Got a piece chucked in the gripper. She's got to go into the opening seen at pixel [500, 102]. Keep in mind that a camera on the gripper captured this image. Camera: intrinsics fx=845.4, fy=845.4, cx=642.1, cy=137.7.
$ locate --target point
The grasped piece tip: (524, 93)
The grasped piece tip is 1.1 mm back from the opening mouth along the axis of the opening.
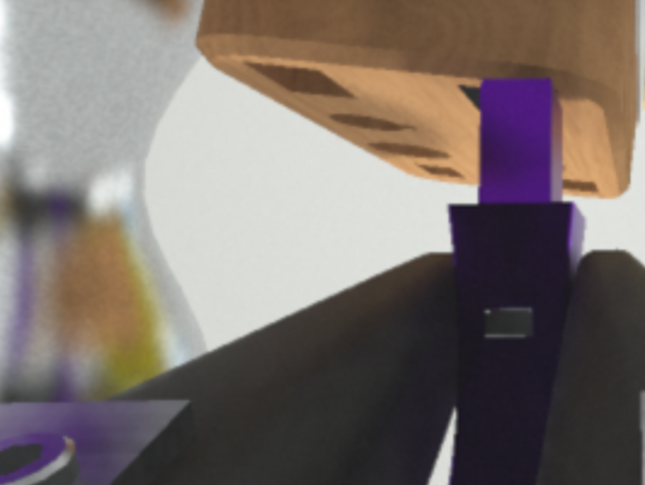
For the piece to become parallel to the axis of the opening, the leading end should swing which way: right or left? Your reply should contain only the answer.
Right
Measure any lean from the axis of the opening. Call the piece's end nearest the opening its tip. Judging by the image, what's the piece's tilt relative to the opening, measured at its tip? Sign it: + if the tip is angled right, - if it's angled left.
-7°
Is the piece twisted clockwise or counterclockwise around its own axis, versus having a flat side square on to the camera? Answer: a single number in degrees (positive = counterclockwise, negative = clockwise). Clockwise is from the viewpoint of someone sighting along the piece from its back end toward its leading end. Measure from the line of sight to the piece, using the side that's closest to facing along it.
+8
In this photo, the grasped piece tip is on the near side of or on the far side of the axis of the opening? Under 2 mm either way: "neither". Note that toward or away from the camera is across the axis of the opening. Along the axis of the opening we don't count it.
Near side
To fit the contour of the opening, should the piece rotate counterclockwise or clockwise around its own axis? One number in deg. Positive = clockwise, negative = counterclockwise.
0
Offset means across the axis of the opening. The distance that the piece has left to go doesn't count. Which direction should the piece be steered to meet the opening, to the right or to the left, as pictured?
It should be steered to the left.
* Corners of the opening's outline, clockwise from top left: (456, 84), (525, 91), (540, 117), (478, 111)
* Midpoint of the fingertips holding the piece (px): (528, 299)
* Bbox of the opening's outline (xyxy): [456, 84, 540, 117]
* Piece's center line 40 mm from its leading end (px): (521, 449)
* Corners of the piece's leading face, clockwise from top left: (482, 79), (550, 78), (561, 105), (502, 106)
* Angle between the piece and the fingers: 66°
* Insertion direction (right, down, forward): [0.11, -0.98, 0.19]
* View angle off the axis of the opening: 78°
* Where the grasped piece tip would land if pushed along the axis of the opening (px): (525, 84)
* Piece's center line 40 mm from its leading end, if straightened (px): (475, 447)
